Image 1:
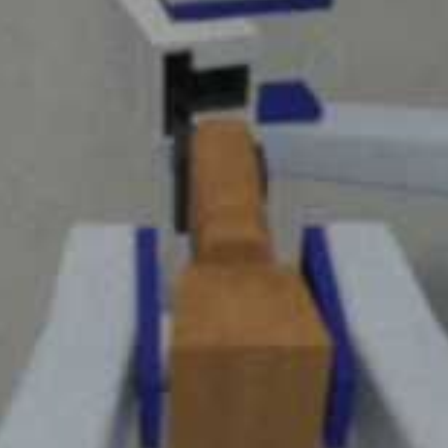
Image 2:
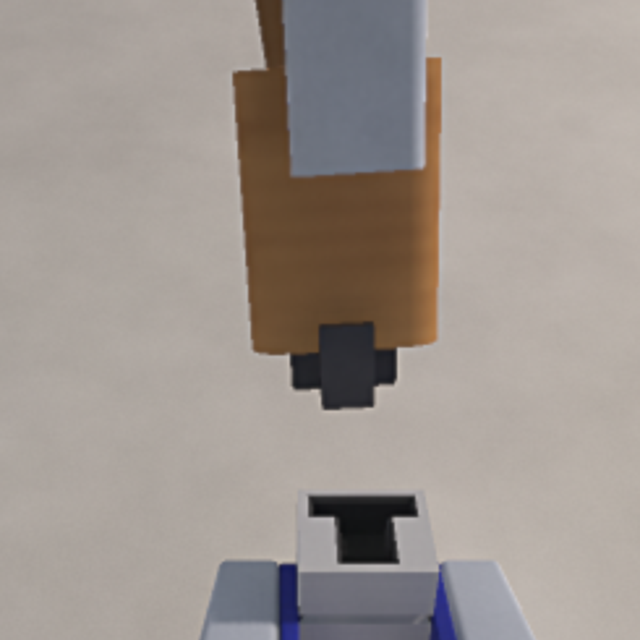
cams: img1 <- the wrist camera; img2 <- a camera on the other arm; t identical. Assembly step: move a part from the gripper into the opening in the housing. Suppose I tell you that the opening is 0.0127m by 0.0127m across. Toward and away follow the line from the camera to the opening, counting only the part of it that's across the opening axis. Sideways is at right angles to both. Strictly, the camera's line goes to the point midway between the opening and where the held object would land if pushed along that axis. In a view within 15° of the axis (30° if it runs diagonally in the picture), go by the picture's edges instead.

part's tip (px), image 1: [217, 161]
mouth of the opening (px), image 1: [206, 90]
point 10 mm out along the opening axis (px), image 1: [227, 118]
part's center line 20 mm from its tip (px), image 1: [226, 244]
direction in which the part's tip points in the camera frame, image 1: [0.00, -0.60, 0.80]
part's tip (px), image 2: [345, 394]
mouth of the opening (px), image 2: [364, 528]
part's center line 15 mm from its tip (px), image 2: [341, 258]
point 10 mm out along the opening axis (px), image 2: [370, 461]
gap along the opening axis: 17 mm
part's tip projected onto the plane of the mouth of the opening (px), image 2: [339, 510]
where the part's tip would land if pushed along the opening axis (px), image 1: [182, 111]
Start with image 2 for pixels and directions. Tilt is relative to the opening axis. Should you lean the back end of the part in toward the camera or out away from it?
toward
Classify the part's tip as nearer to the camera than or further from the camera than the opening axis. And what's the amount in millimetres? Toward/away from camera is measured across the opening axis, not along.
3 mm further
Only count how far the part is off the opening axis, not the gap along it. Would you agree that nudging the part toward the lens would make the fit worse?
No
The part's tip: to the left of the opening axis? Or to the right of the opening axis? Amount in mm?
3 mm left
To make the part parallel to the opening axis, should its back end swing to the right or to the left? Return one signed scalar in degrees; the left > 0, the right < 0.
-5
